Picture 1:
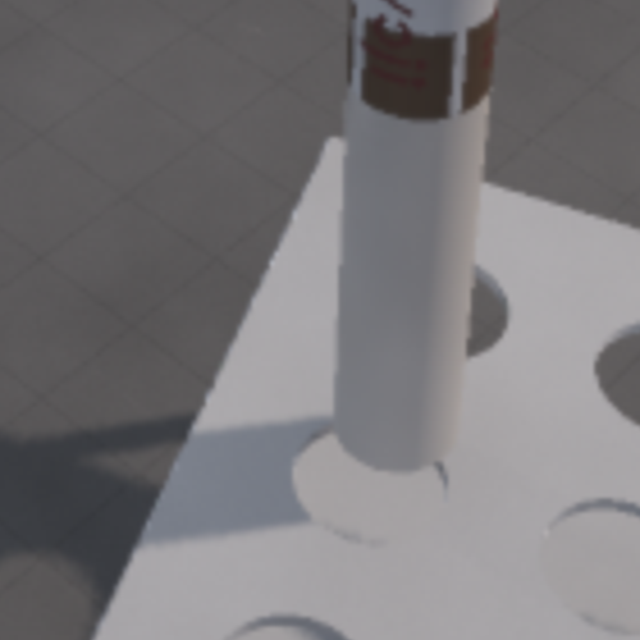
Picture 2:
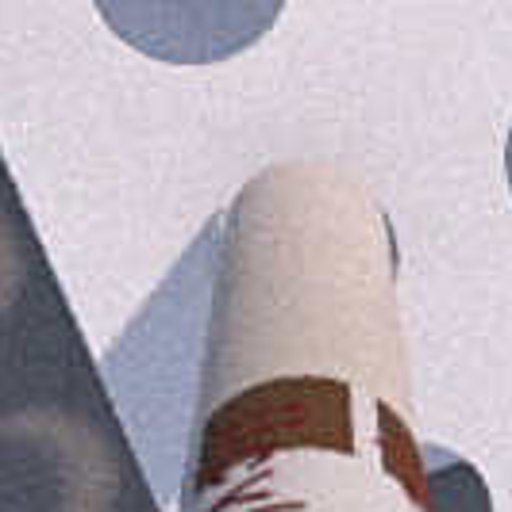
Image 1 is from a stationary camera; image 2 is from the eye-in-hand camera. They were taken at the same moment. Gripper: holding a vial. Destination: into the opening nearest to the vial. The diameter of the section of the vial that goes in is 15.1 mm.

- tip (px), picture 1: (395, 429)
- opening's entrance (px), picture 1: (370, 480)
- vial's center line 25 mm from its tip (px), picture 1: (405, 278)
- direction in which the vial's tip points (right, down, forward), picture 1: [0.02, 0.81, 0.59]
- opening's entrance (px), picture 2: (303, 263)
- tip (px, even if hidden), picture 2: (304, 234)
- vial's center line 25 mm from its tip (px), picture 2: (304, 326)
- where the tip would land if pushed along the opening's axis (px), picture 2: (299, 219)
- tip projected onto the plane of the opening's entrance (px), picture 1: (389, 456)
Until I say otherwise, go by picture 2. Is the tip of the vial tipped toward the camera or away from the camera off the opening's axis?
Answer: away
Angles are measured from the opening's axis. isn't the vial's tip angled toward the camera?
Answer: no
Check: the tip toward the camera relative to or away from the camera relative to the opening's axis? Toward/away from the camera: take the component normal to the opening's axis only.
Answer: toward
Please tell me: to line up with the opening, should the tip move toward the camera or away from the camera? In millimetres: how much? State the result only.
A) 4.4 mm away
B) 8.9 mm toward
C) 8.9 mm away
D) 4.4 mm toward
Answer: A
